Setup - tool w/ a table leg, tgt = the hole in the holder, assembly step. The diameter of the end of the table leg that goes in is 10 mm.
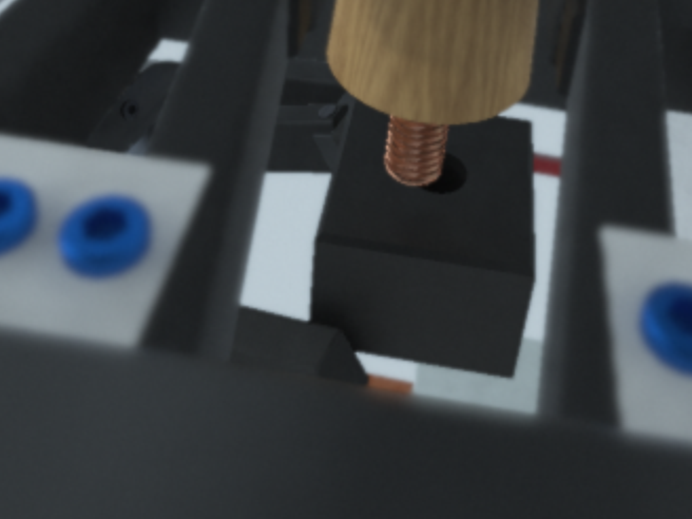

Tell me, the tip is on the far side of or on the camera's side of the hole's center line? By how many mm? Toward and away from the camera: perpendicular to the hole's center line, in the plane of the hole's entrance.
9.6 mm to the camera's side
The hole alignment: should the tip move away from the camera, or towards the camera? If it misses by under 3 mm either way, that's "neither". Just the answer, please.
away
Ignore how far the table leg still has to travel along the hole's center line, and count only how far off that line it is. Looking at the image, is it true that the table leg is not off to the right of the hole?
Yes
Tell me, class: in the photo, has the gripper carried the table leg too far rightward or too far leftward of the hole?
It has carried it too far leftward.
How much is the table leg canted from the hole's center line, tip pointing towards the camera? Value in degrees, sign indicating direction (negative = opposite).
2
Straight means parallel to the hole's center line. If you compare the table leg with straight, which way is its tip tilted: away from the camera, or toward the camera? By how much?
Toward the camera, 2 degrees
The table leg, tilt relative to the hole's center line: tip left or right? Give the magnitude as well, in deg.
1 deg left
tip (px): (412,166)
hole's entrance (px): (437,171)
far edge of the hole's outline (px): (439,150)
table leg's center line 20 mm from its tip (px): (427,69)
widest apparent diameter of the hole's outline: 60 px
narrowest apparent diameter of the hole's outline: 42 px
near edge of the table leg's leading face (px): (409,186)
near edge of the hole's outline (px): (434,193)
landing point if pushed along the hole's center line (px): (407,206)
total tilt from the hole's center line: 2 deg
